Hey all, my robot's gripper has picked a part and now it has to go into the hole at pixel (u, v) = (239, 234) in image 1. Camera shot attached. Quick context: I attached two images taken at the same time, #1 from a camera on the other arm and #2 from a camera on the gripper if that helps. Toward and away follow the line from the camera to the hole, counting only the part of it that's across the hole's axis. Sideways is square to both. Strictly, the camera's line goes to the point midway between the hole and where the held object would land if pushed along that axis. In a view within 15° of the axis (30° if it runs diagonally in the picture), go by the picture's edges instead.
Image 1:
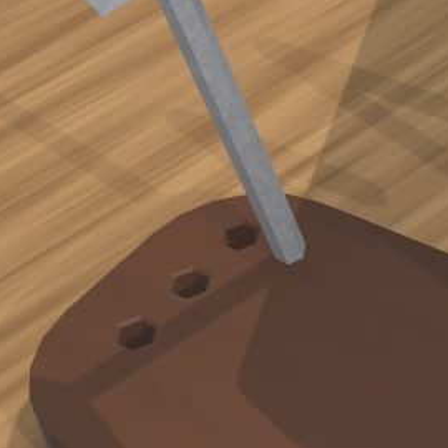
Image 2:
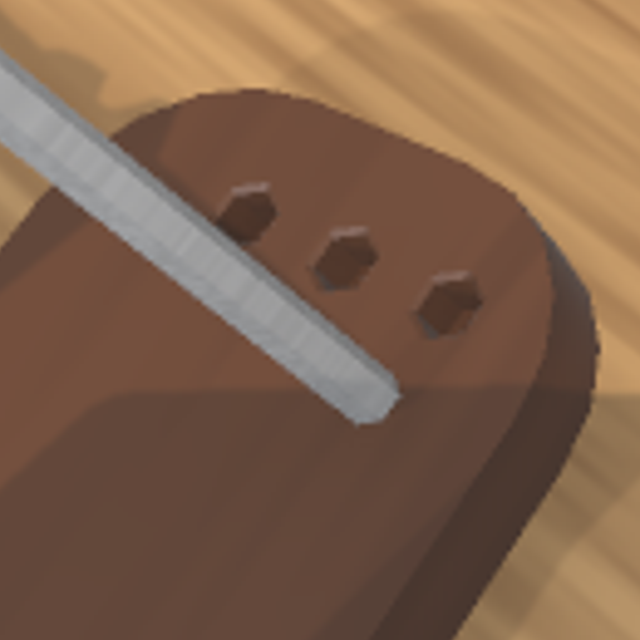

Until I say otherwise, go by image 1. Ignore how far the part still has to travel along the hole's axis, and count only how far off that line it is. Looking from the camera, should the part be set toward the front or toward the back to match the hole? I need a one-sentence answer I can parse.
It should be set toward the back.
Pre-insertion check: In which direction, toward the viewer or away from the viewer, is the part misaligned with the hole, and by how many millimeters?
Toward the viewer, 4.4 mm
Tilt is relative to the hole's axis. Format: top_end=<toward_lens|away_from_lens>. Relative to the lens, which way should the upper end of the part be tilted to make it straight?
top_end=away_from_lens
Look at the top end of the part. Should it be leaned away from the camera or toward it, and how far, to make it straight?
Away from the camera, 8.4 degrees
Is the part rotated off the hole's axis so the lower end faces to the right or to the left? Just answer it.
Right
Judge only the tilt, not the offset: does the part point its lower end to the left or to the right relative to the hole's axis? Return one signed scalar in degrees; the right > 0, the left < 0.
8.9
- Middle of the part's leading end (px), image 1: (291, 252)
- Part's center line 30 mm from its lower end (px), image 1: (192, 28)
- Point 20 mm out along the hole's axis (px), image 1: (204, 66)
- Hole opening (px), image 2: (446, 305)
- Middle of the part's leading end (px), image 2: (377, 401)
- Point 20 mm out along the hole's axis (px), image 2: (260, 112)
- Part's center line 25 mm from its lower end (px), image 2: (44, 131)
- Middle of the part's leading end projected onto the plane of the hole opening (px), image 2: (381, 405)
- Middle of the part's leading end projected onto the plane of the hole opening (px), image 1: (291, 255)
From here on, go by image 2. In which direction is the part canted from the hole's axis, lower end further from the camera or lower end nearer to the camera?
Nearer
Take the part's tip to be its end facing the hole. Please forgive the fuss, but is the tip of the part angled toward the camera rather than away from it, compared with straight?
Yes
